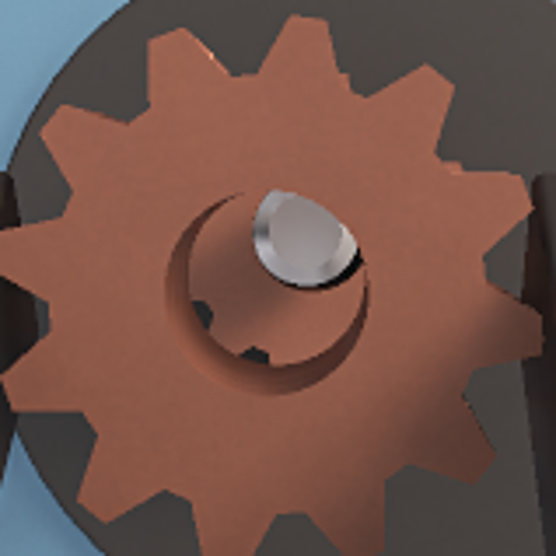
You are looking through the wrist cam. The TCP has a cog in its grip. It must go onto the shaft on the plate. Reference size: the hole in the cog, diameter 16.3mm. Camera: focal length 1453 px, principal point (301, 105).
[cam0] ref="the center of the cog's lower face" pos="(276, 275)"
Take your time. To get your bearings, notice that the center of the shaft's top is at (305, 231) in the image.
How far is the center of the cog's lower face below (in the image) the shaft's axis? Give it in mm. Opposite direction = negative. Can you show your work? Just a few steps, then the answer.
Leading end at (276, 275), shaft at (305, 231)
Gap along the axis ≈ 37.2 mm
Pushed straight on, it lands at (293, 266)
Its miss has a component of 35.1 px down in the image
Scale that way ≈ 8.57 px/mm
Offset = 35.1 / 8.57 = 4.1 mm
So: +4.1
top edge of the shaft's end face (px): (305, 194)
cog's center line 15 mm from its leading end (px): (268, 289)
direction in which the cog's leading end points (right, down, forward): [0.03, 0.04, 1.00]
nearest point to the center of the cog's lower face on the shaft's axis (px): (292, 230)
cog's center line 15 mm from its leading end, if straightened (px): (266, 280)
